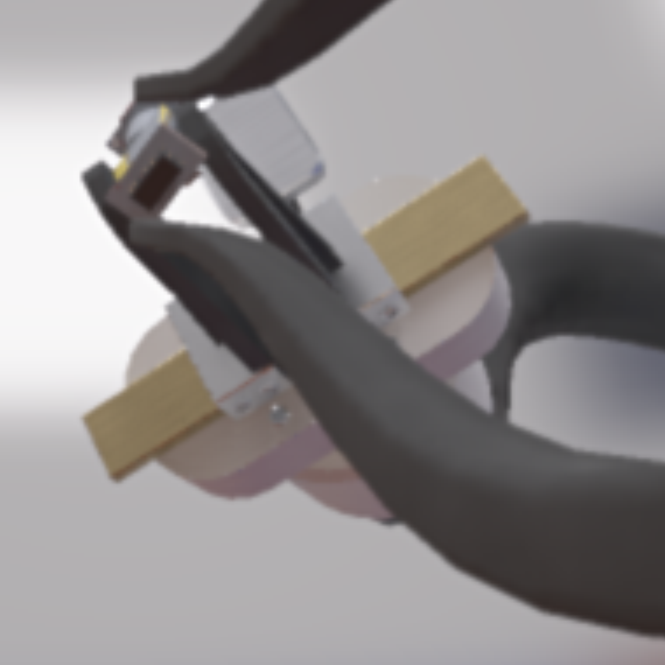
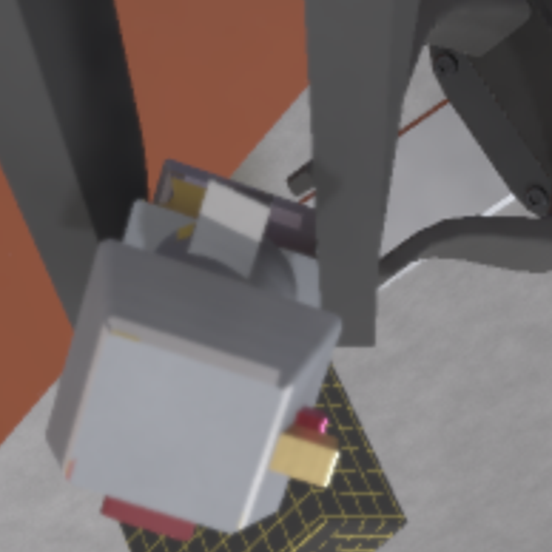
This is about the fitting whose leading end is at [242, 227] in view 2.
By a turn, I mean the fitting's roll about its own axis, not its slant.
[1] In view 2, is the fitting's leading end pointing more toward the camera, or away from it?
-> away
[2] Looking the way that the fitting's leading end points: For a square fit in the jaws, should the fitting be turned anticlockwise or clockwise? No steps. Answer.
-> anticlockwise
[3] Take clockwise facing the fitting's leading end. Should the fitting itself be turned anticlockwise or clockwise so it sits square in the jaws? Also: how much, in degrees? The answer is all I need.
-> 19 degrees clockwise
